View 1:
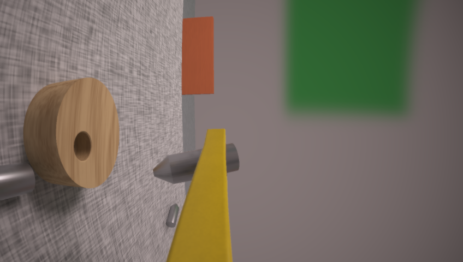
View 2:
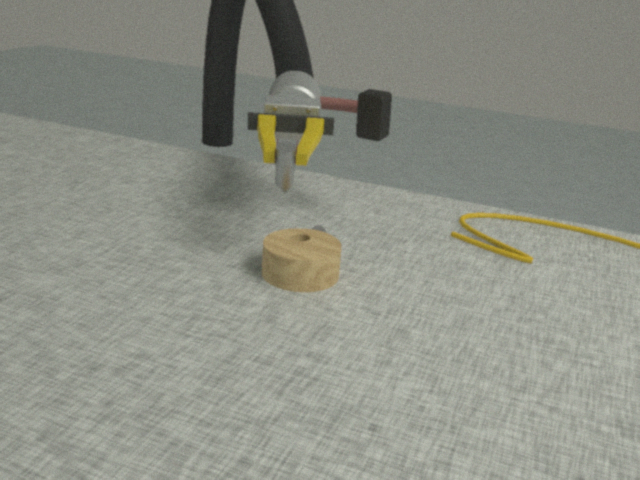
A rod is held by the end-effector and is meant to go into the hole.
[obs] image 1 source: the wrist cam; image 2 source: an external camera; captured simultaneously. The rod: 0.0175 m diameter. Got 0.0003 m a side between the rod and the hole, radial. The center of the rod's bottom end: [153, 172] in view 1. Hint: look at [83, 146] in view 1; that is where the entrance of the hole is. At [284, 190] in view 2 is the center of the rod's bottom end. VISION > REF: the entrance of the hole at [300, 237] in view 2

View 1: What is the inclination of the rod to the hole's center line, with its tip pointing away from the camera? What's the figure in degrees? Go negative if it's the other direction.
-17

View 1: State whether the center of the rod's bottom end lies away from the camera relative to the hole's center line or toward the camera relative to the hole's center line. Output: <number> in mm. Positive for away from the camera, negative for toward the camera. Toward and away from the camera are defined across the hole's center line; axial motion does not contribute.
+10

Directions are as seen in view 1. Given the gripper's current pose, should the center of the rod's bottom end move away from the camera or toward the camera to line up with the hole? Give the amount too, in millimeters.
toward, 10 mm

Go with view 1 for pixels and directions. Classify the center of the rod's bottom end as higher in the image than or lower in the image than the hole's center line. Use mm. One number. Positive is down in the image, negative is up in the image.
+15

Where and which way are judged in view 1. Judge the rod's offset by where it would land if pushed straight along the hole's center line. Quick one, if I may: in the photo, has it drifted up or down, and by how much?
Down, 15 mm

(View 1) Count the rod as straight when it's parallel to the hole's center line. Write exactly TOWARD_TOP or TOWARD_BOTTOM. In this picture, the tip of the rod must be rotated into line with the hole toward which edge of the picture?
TOWARD_TOP
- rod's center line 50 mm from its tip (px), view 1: [234, 156]
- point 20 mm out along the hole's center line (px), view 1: [108, 146]
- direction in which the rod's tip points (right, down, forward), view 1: [-0.95, 0.17, -0.25]
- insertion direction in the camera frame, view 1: [-1.00, 0.01, 0.05]
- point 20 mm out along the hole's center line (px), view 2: [301, 217]
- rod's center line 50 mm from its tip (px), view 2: [285, 147]
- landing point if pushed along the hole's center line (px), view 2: [282, 236]
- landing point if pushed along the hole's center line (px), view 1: [91, 169]

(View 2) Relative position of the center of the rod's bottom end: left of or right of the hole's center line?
left

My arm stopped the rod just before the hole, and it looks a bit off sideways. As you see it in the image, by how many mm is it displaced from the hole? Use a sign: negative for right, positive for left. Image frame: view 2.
+17 mm
